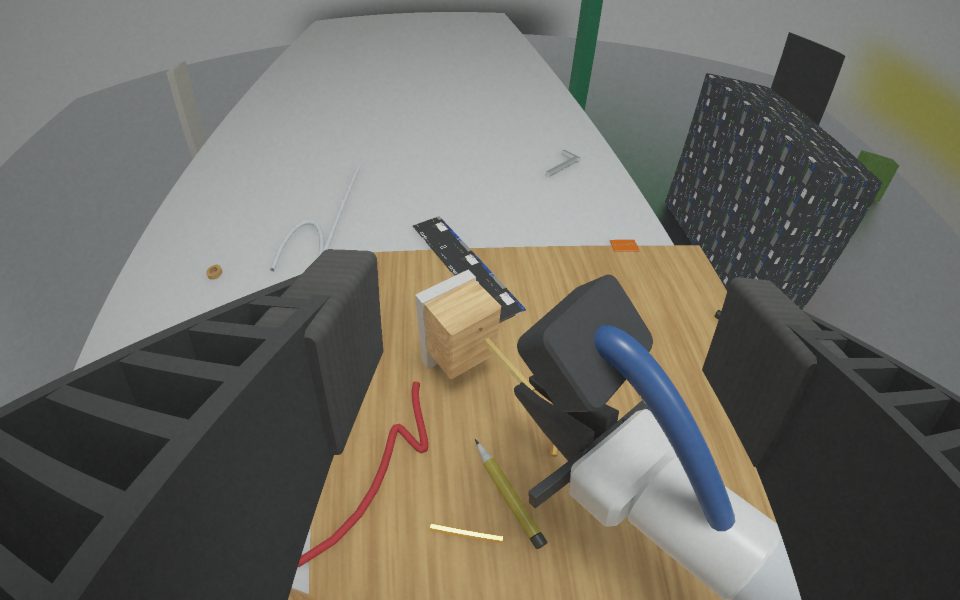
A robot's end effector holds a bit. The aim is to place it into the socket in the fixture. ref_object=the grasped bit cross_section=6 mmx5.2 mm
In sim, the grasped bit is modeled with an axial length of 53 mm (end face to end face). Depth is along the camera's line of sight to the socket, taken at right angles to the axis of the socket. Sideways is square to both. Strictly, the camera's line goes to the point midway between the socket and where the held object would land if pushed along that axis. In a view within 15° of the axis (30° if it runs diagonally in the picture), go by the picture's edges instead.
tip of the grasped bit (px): (485, 340)
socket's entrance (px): (479, 330)
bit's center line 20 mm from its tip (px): (502, 359)
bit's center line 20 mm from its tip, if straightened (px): (502, 358)
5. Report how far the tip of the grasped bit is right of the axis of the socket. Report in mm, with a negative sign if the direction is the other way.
-1
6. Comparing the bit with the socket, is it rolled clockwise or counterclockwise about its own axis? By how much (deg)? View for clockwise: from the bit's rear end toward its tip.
Unclear from this view: somewhere between 42 deg clockwise and 14 deg counterclockwise. I'd look again from closer, or from another side.
